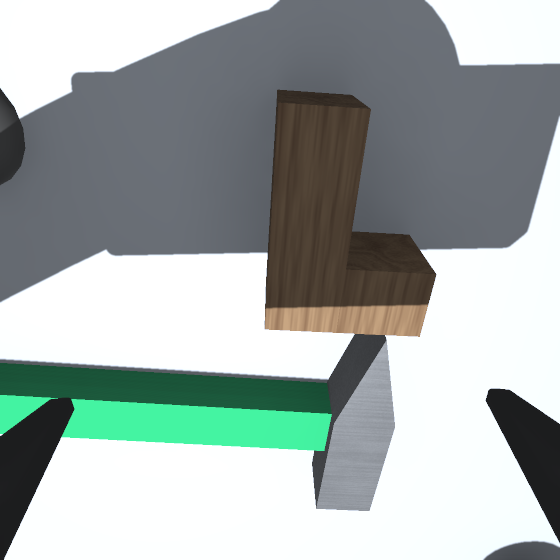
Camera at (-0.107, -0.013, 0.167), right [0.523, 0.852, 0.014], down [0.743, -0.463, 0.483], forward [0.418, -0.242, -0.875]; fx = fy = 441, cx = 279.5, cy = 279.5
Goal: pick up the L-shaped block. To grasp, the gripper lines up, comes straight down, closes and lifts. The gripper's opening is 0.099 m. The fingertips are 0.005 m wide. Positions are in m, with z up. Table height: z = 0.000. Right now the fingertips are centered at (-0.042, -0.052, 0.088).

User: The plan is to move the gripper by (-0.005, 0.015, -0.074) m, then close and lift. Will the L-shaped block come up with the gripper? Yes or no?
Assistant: Yes

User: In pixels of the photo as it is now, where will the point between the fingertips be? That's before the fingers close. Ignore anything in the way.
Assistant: (303, 232)

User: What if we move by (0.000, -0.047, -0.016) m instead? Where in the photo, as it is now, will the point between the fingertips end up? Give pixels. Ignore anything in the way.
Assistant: (145, 423)

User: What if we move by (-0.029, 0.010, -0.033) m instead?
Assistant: (255, 231)

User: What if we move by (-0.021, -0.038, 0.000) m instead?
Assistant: (98, 407)
